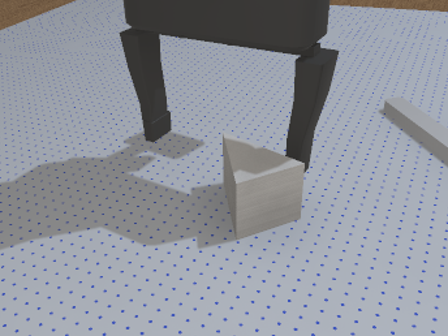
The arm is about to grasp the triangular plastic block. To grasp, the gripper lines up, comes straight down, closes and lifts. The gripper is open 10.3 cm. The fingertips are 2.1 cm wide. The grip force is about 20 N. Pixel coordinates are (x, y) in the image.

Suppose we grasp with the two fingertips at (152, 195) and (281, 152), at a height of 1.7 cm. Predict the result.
It's held firmly, and lifts cleanly.
